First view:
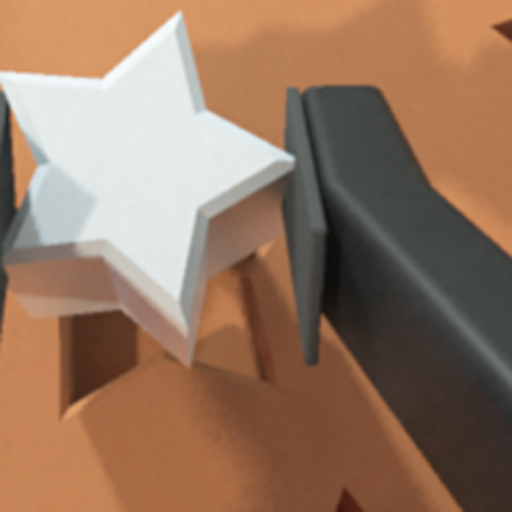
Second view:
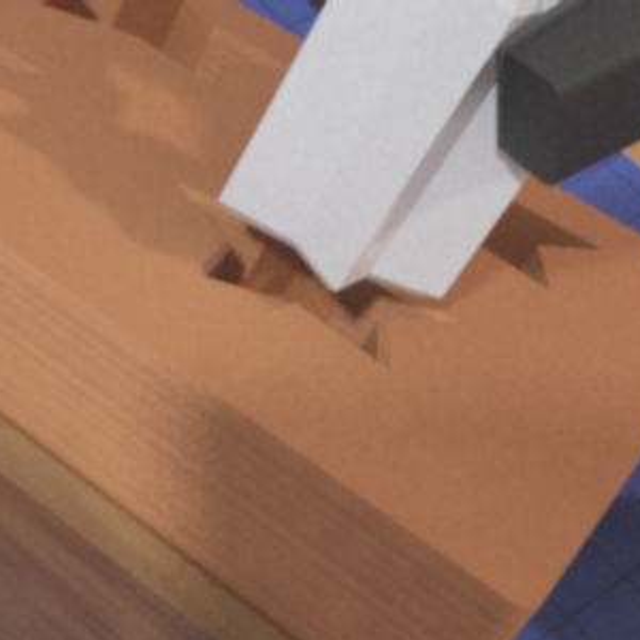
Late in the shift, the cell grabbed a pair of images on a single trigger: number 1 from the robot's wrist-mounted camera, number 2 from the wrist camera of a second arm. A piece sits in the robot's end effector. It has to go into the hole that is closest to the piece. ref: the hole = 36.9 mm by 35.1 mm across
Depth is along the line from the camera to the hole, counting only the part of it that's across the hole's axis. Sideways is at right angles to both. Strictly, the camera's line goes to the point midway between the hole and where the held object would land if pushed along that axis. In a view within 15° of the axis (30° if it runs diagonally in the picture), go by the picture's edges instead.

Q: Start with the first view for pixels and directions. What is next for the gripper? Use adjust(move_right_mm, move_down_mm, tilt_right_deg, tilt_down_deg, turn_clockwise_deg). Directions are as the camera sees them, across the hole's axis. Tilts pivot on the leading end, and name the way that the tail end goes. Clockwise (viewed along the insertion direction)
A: adjust(0.6, 1.3, 2, -1, -25)
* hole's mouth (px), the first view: (150, 257)
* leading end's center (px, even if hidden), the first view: (144, 238)
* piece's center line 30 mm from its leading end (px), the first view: (133, 175)
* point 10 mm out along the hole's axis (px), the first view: (150, 239)
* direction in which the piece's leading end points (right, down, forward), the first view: [0.06, 0.30, 0.95]
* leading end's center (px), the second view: (323, 240)
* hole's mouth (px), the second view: (310, 269)
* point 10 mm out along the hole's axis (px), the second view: (350, 199)
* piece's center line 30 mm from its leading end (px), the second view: (467, 9)
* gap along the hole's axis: 4.6 mm
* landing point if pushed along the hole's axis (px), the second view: (305, 271)
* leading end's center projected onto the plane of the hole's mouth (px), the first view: (144, 246)

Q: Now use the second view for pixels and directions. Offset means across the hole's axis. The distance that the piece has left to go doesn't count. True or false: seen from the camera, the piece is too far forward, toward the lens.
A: True

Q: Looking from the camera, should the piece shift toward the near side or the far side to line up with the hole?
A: Far side
